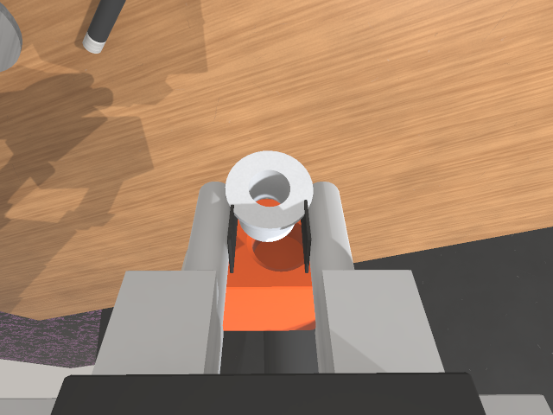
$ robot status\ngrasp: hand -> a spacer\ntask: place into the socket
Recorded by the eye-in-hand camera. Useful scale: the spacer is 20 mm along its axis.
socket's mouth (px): [280, 240]
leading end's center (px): [267, 215]
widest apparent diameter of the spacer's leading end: 57 px
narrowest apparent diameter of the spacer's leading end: 52 px
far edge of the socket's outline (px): [281, 215]
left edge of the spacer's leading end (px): [238, 213]
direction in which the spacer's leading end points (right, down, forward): [-0.06, 0.43, 0.90]
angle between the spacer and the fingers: 66 deg
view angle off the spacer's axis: 25 deg
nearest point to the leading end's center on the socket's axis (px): [281, 224]
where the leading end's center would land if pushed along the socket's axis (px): [267, 231]

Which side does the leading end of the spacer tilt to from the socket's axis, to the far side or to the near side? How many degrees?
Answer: far side, 7 deg

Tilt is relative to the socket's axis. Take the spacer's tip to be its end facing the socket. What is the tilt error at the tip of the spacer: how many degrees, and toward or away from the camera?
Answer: 7° away from the camera

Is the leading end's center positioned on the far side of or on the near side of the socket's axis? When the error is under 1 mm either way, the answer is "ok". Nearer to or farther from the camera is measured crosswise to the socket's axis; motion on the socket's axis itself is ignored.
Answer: far side
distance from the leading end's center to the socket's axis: 0.0064 m
